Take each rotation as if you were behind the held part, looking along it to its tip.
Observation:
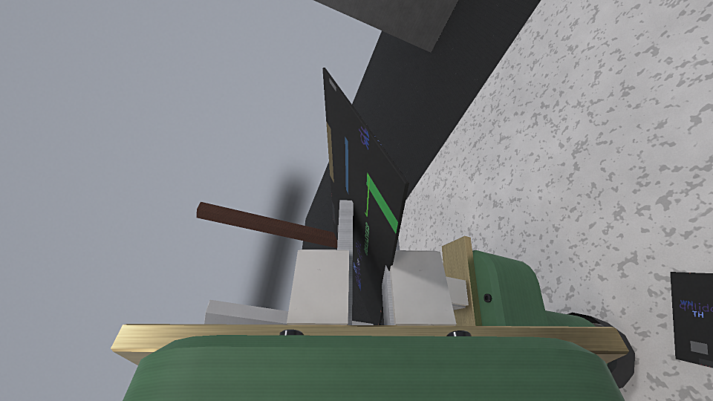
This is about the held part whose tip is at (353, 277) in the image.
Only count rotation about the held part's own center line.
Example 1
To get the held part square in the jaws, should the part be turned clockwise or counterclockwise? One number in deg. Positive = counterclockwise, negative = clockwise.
-22
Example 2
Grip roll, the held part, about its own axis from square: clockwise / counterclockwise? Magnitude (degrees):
22° counterclockwise
